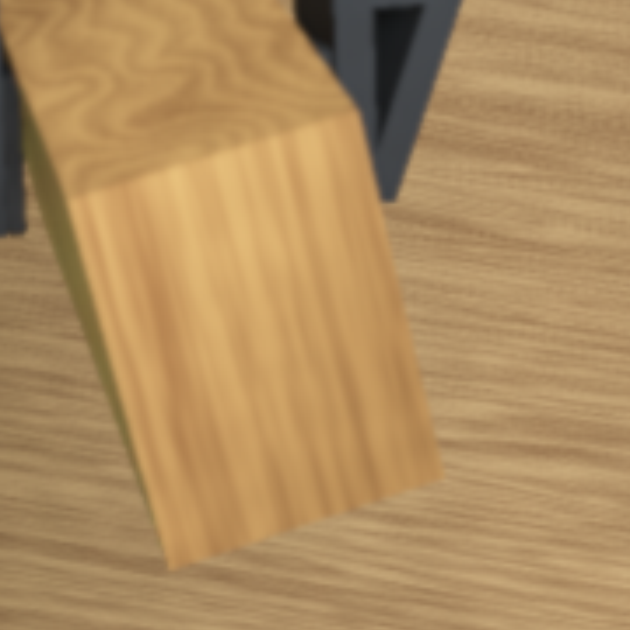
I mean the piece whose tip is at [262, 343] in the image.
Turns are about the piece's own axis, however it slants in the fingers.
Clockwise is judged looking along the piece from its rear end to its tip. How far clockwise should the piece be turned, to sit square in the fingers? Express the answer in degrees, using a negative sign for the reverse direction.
-13
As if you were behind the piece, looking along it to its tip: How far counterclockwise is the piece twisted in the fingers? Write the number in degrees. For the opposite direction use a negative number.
-13
